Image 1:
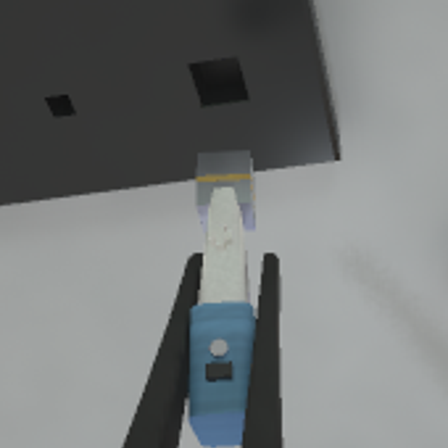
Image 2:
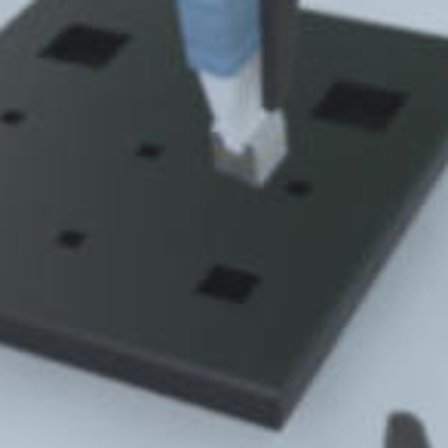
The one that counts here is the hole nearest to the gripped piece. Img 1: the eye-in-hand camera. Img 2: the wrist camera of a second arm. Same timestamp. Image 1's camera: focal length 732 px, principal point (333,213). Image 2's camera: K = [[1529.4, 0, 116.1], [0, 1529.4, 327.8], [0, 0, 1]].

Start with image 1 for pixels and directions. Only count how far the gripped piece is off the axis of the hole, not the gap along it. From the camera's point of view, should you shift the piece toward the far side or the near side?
The far side
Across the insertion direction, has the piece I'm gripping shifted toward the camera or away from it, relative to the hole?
It has shifted toward the camera.
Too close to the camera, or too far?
Too close.
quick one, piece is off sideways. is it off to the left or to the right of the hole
to the right
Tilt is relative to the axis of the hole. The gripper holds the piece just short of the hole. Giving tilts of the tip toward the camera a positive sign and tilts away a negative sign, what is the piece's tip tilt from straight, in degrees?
+15°
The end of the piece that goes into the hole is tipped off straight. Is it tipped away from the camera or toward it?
toward
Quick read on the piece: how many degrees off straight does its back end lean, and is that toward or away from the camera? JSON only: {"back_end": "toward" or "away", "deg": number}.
{"back_end": "away", "deg": 15}
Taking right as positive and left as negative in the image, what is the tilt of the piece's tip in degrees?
-8°
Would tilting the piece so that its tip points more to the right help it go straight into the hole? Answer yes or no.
yes
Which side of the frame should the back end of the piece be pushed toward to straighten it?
Left
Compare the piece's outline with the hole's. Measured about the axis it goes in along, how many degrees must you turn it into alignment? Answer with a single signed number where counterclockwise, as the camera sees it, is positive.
+9 degrees
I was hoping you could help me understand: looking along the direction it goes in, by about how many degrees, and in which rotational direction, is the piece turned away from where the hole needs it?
9° clockwise
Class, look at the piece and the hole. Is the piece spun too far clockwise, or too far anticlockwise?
clockwise
